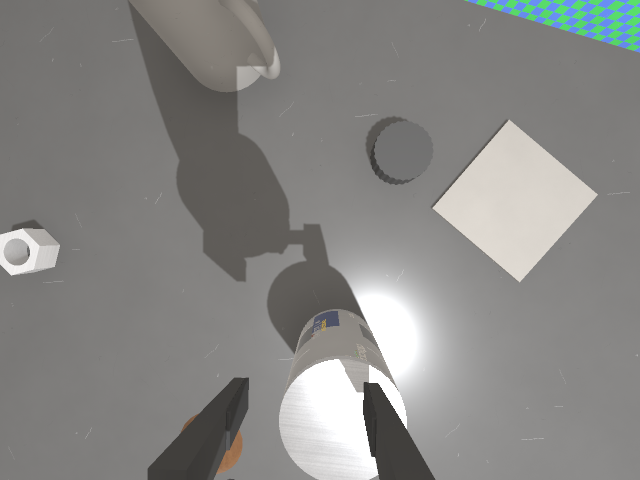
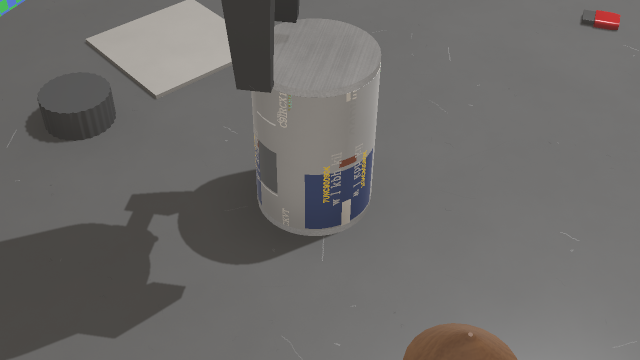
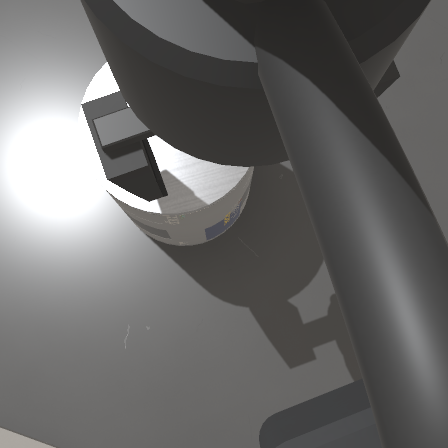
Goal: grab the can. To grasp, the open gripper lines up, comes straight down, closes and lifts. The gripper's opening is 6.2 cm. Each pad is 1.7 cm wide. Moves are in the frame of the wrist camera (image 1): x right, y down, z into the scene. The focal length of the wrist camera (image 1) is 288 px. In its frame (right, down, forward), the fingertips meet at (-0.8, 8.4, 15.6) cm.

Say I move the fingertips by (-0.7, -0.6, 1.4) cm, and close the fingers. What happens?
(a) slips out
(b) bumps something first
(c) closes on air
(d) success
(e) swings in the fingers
b

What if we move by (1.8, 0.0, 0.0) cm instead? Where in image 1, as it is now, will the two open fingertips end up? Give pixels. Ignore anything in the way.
(281, 392) and (396, 397)

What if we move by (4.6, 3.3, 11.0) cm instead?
(327, 365) and (395, 368)
